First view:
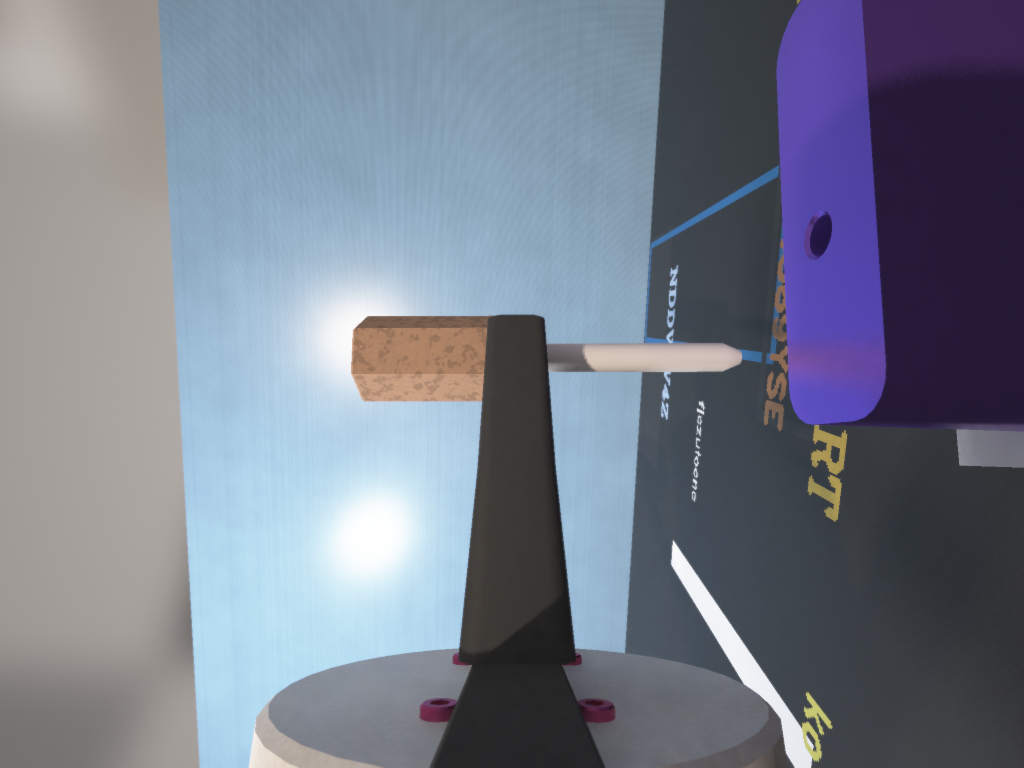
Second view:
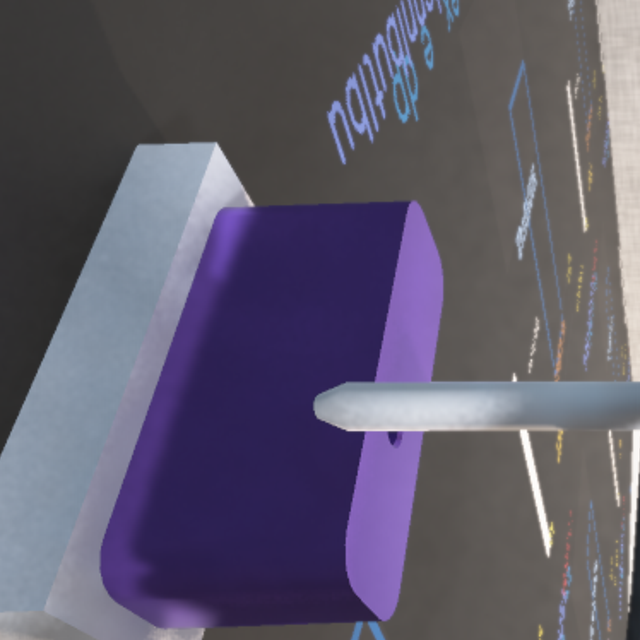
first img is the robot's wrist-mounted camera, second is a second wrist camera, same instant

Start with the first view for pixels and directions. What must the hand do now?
Move the gripped pin 20 mm up in the image and 20 mm toward the camera. Then slide it straight in.
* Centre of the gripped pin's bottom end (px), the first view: x=738, y=357
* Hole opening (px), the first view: x=817, y=235
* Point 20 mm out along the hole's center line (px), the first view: x=680, y=232
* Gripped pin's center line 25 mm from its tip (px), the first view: x=608, y=357
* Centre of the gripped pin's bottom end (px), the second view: x=319, y=406
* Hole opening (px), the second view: x=395, y=424
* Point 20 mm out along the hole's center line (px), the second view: x=531, y=419
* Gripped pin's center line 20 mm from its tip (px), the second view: x=495, y=406
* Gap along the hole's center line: 1 mm
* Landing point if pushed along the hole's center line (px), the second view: x=309, y=407
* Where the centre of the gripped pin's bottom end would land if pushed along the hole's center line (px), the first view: x=744, y=357
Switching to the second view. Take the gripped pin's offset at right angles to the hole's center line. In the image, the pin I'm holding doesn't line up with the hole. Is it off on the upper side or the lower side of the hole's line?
upper
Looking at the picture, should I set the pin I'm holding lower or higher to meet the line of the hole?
lower
